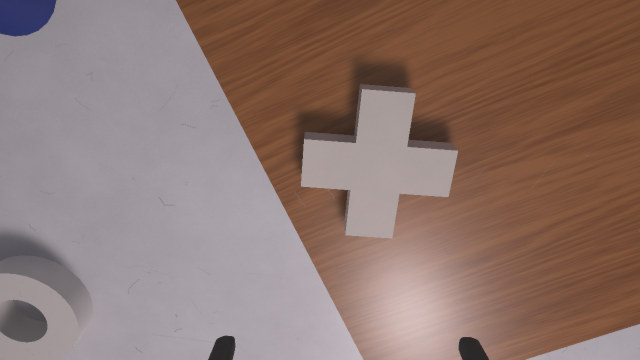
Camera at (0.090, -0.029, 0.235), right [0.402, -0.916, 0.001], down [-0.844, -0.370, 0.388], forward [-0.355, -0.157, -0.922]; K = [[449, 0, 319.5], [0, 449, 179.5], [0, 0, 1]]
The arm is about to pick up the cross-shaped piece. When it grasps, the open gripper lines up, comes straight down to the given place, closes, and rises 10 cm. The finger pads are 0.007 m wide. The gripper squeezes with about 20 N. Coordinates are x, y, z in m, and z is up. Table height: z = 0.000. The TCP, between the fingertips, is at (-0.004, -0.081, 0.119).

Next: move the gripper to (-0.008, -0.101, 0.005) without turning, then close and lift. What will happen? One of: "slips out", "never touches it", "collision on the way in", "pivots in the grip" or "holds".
holds

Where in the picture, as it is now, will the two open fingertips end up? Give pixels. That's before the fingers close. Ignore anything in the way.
(300, 214) and (429, 215)

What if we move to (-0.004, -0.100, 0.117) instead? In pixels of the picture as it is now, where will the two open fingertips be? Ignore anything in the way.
(289, 357) and (506, 358)
